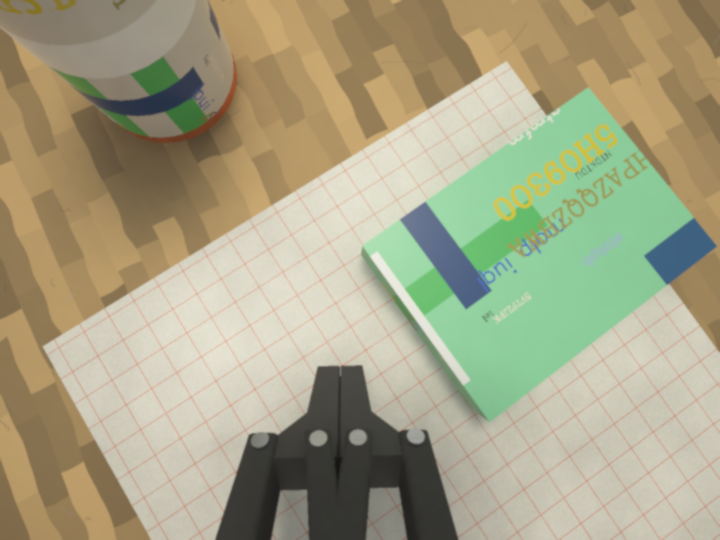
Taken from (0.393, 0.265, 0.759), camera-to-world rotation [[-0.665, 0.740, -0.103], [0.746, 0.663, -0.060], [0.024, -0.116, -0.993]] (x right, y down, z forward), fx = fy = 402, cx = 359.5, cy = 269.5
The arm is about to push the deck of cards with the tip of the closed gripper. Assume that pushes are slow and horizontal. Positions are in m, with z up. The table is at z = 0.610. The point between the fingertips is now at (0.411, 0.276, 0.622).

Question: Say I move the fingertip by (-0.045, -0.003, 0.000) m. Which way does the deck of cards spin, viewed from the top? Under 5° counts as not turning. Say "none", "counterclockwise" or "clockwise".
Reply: clockwise

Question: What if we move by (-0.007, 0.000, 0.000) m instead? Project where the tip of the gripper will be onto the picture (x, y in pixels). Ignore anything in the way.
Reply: (354, 365)
